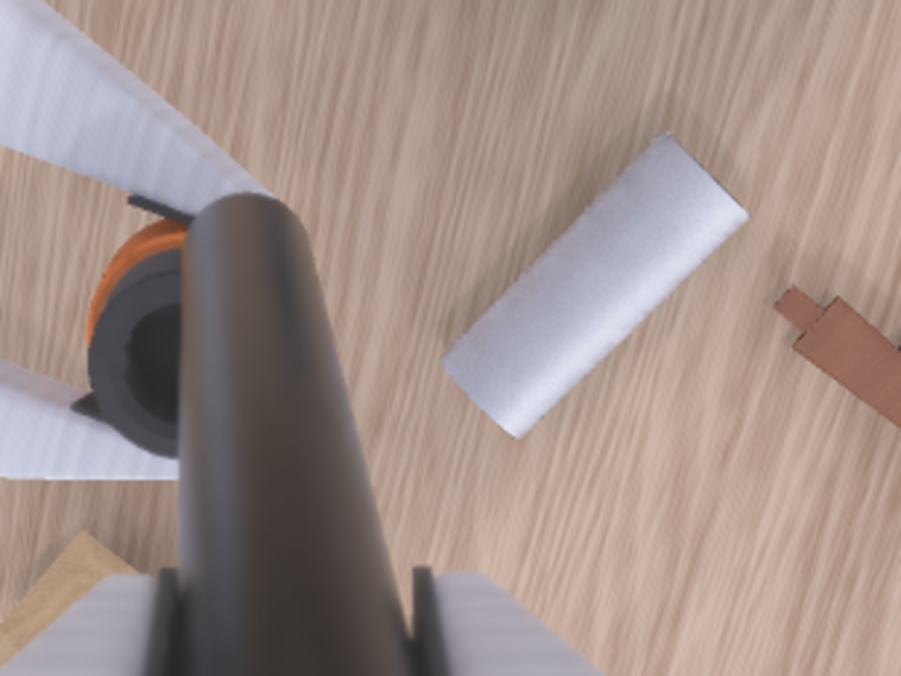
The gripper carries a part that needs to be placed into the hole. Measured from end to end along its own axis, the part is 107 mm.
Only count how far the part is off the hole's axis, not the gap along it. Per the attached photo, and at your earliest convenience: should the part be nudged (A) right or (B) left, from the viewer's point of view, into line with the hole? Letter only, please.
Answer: B
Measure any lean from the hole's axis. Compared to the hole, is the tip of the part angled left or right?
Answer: Left.
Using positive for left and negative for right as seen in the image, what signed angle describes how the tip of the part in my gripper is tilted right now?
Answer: 3°
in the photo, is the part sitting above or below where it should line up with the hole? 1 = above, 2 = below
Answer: 1
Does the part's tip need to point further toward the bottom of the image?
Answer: Yes
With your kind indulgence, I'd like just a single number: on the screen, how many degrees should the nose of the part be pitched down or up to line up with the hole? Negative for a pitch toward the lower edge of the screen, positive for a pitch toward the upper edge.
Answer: -3°
